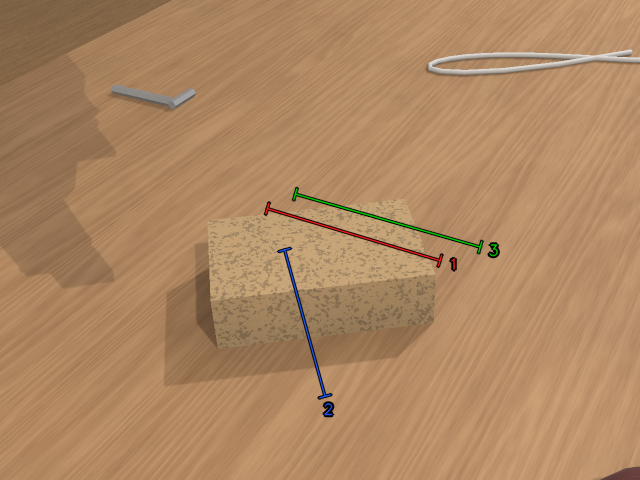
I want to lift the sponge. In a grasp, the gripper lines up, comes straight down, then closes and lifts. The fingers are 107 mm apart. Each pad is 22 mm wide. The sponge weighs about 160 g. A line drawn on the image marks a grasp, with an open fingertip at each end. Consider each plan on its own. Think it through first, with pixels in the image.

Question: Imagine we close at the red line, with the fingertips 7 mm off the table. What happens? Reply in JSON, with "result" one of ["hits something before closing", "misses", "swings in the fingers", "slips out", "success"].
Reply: Open fingertips: [267, 208] and [439, 260]
Way in: clear.
The fingers overlap it by 22 mm from their tips.
They meet a corner or a slope.
That's too steep for friction to hold.
Answer: {"result": "slips out"}

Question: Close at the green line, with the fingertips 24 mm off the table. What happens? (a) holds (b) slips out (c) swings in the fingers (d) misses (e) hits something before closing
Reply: Open fingertips: [295, 194] and [480, 247]
Way in: clear.
The fingers overlap it by 5 mm from their tips.
They meet a corner or a slope.
That's too steep for friction to hold.
Answer: b
